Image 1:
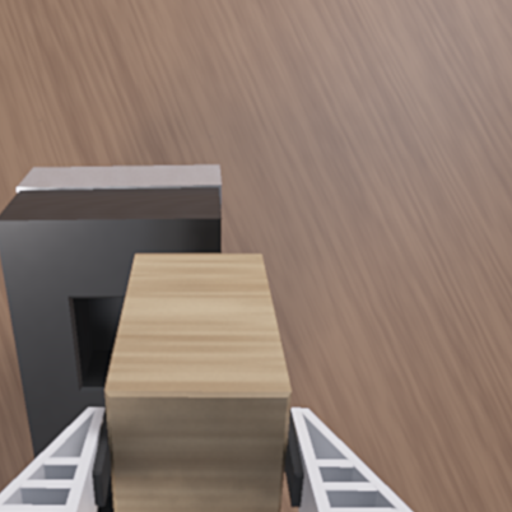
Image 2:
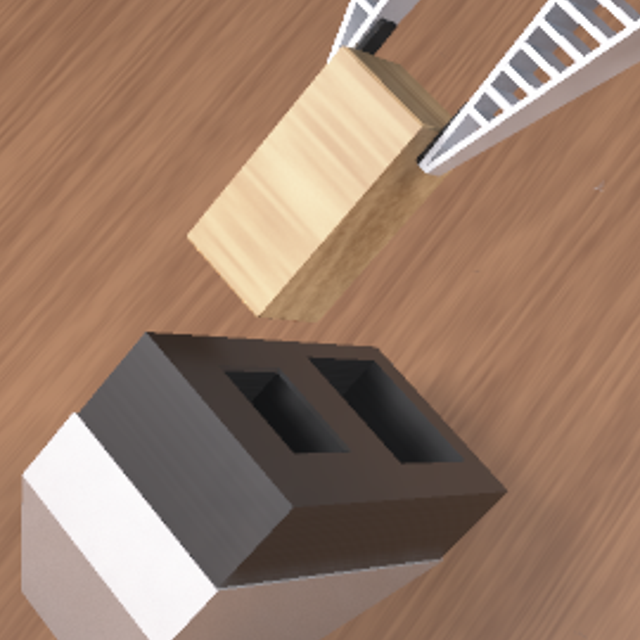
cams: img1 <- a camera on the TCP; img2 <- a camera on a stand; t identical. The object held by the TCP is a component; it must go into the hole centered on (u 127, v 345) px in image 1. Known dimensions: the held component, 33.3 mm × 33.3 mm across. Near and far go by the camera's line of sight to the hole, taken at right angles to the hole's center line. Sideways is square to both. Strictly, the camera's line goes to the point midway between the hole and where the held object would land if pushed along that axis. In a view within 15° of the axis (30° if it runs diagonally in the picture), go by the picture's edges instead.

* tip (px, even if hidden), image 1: (198, 309)
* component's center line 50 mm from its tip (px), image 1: (197, 411)
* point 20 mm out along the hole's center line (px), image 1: (121, 376)
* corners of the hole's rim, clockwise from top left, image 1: (71, 299), (177, 298), (179, 388), (82, 388)
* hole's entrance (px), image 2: (286, 409)
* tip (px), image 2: (251, 281)
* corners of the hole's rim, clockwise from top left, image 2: (222, 367), (279, 370), (348, 449), (293, 450)
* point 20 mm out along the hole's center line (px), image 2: (329, 361)
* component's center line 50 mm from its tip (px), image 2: (365, 147)
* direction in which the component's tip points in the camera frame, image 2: [-0.56, 0.69, 0.46]
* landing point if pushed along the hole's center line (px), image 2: (191, 350)
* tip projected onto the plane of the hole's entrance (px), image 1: (198, 271)
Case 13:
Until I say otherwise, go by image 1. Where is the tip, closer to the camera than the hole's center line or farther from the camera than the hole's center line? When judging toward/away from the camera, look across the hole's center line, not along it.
closer
